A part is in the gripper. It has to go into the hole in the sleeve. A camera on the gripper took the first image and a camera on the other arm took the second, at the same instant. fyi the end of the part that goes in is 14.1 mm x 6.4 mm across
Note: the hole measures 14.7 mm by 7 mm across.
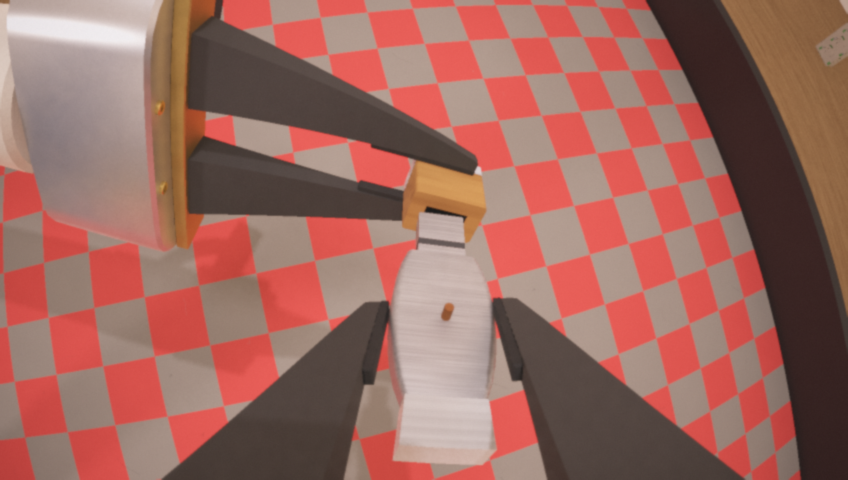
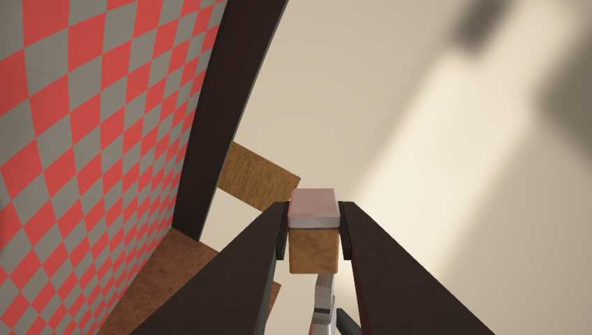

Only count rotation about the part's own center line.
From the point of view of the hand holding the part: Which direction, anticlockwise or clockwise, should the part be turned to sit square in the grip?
anticlockwise
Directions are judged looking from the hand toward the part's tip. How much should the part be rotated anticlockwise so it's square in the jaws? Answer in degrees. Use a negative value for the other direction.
12.4
